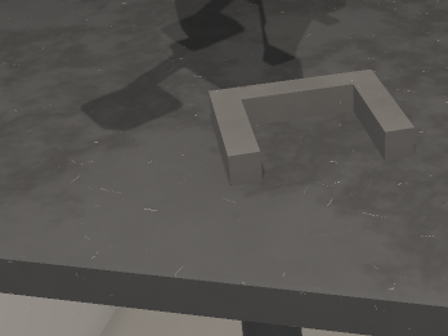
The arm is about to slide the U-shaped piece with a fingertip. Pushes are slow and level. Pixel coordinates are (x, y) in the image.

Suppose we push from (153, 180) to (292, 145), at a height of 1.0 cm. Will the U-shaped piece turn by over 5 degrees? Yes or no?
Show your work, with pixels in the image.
In the image, it goes mostly right.
The center of mass is at (303, 115).
The push's line passes below the center of mass.
Pushing right, below the center of mass, turns it counterclockwise.
Answer: Yes
